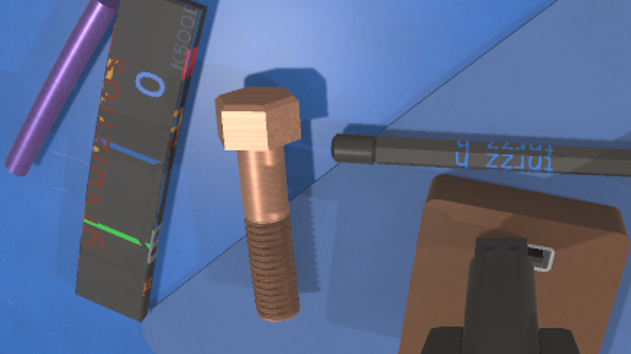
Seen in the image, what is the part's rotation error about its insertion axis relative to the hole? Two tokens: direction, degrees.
anticlockwise 11
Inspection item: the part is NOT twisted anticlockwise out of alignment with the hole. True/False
False
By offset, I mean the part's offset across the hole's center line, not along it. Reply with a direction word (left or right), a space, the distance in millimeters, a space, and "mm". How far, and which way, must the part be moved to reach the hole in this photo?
right 5.2 mm
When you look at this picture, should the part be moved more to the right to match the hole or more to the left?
right
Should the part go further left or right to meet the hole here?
right
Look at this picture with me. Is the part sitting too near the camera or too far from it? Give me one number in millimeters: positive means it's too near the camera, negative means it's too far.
+3.1 mm
